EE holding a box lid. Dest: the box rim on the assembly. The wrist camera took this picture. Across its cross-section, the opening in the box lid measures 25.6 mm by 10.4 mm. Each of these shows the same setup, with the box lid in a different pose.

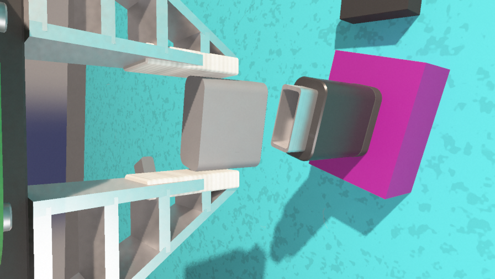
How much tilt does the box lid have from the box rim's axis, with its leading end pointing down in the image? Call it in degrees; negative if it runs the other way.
0
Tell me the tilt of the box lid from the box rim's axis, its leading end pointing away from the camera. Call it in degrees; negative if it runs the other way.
-6
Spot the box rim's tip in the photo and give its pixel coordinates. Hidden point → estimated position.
(285, 118)
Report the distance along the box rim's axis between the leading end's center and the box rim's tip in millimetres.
15.8 mm

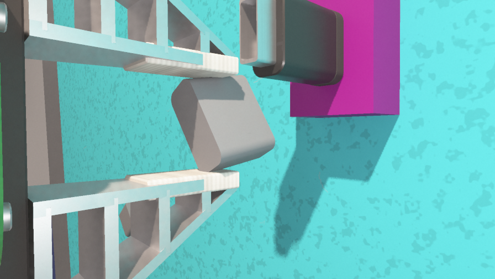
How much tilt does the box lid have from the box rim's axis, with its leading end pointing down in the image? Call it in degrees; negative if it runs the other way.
-9
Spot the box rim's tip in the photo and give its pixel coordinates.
(248, 29)
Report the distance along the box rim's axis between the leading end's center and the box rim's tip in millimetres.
3.8 mm

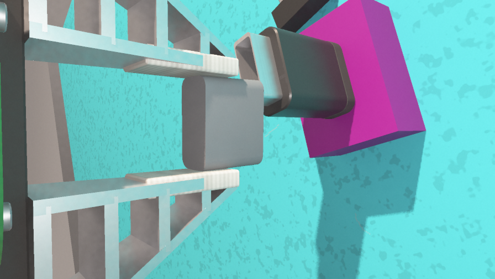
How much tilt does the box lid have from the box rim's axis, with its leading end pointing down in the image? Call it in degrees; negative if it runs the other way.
-2
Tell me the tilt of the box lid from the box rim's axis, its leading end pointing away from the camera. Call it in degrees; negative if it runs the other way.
0
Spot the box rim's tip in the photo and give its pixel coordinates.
(247, 68)
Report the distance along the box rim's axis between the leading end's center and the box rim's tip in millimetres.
0.6 mm
